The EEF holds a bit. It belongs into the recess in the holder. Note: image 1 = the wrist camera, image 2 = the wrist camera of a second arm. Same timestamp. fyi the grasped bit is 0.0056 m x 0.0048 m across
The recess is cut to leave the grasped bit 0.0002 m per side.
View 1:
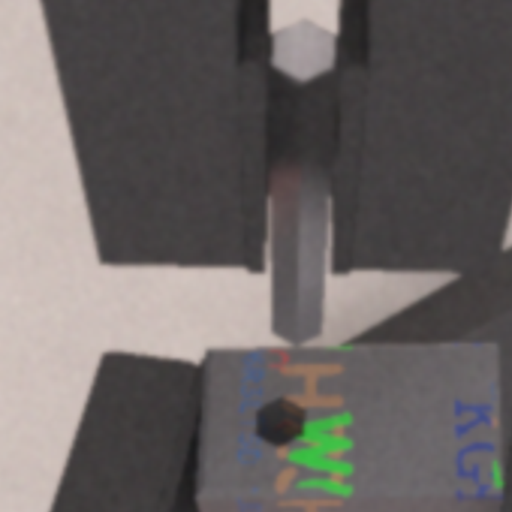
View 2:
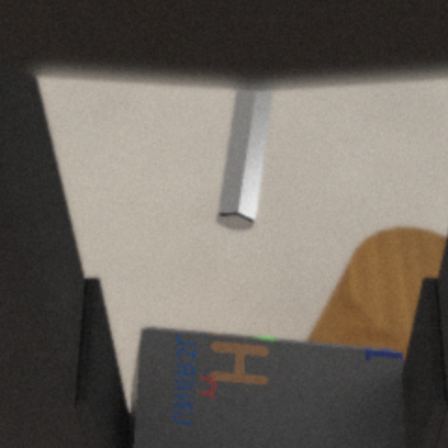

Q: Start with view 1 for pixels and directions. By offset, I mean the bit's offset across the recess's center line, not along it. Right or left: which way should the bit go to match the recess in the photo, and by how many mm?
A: Left, 3 mm
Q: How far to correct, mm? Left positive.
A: 3 mm
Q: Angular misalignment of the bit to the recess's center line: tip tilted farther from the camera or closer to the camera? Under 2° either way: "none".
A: farther
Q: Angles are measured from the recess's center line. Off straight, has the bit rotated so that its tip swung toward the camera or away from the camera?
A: Away from the camera
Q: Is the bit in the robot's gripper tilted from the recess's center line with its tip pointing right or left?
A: left
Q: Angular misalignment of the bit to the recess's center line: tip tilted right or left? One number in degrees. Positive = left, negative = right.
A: 4
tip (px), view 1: (297, 320)
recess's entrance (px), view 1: (280, 421)
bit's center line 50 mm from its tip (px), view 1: (303, 62)
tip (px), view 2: (234, 223)
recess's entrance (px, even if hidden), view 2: (204, 358)
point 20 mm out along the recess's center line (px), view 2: (210, 217)
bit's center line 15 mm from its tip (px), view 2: (250, 119)
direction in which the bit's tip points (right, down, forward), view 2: [-0.13, 0.96, -0.24]
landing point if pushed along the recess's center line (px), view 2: (230, 363)
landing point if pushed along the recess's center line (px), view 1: (312, 414)
